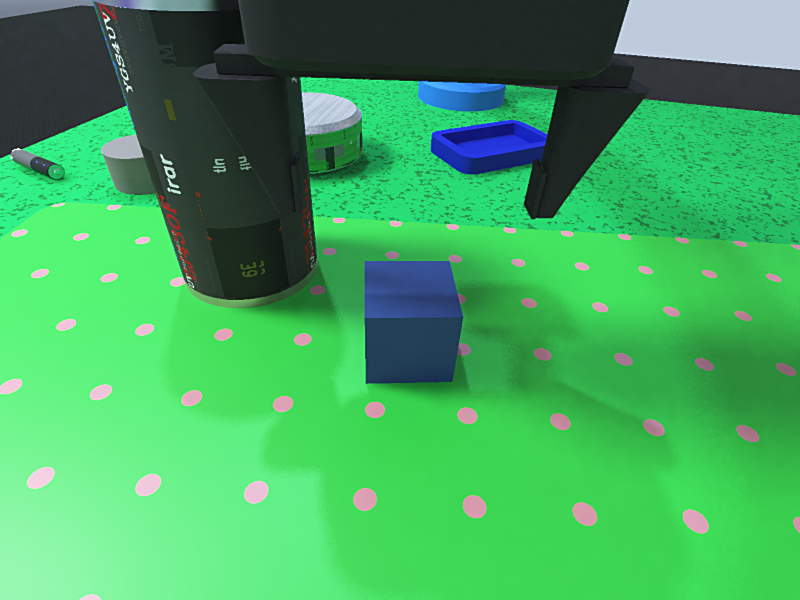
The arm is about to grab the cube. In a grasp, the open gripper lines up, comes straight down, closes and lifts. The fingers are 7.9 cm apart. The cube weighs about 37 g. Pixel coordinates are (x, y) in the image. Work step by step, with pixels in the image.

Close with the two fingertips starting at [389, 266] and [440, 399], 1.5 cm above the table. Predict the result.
Way in: clear.
The fingers overlap it by 1.9 cm from their tips.
Width at the pads: 3.6 cm
Once gripped, the pads press on it about 10° from head-on.
Weight: about 37 g
Center of mass: [408, 321], 0.2 cm horizontally from the middle of where it's gripped
The pads can hold that.
Answer: It's held firmly, and lifts cleanly.
